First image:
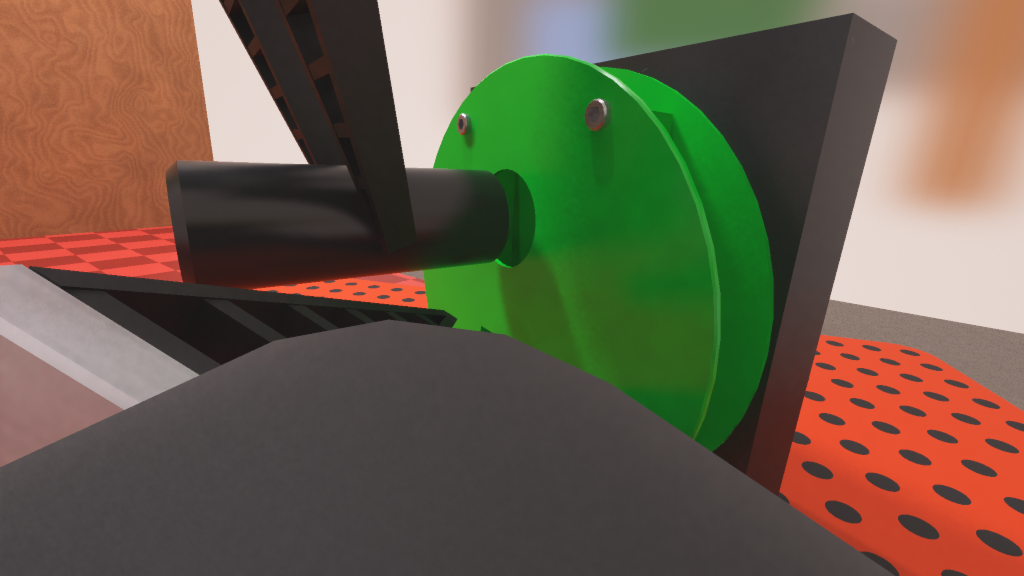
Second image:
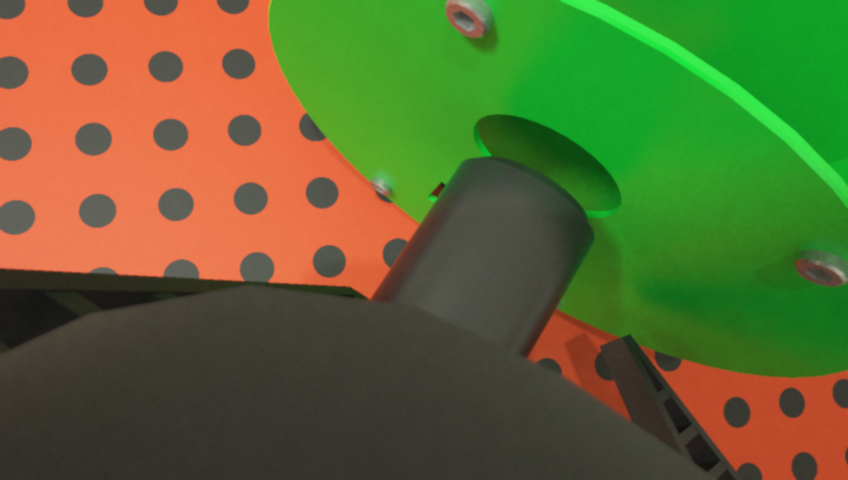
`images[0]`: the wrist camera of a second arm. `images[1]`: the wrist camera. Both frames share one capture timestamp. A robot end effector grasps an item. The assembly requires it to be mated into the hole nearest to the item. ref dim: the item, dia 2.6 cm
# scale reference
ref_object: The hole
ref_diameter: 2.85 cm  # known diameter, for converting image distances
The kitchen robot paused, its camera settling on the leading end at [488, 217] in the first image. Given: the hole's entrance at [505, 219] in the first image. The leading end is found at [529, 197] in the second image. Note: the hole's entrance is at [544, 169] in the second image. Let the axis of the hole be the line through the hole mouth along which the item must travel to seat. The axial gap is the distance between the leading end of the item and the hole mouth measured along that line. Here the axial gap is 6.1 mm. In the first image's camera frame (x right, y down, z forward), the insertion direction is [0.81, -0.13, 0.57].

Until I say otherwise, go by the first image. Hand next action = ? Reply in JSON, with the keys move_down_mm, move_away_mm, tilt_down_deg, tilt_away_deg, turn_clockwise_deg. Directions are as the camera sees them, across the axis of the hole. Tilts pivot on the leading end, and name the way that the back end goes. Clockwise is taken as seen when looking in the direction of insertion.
{"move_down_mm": 0.8, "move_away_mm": 0.4, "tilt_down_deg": 0, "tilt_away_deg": 0, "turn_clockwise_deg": 0}
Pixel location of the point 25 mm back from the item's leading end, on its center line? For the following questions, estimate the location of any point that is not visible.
[405, 220]
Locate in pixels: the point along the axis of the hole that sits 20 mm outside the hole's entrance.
[444, 222]
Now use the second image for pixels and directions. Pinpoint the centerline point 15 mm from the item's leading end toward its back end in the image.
[484, 270]
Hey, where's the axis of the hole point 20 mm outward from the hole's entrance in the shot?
[484, 264]
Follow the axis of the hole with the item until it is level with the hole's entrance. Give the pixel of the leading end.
[547, 169]
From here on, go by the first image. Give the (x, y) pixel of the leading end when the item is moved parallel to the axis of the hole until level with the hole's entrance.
[505, 216]
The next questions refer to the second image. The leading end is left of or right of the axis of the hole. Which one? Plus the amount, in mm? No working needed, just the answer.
0 mm
